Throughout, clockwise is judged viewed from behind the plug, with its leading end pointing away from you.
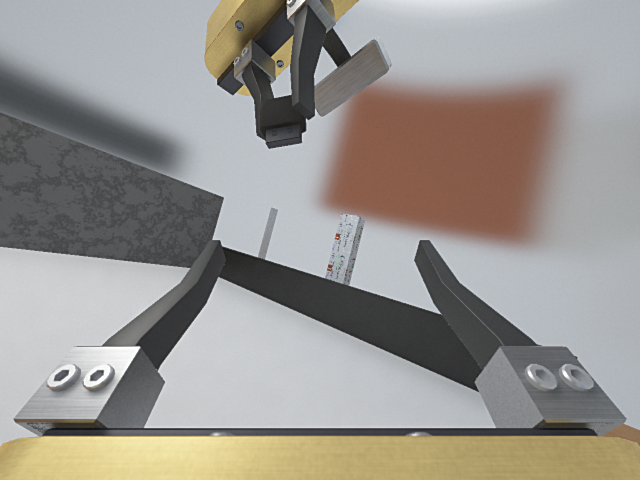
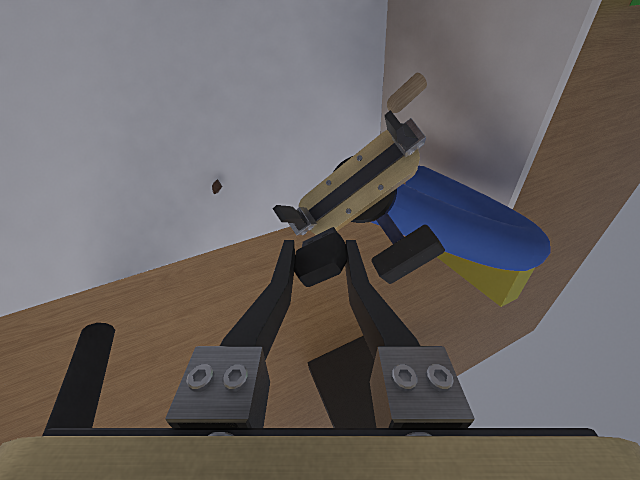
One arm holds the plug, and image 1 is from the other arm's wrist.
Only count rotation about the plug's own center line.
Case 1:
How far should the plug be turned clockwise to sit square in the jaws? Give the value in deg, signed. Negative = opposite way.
30
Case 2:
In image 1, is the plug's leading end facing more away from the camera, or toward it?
toward
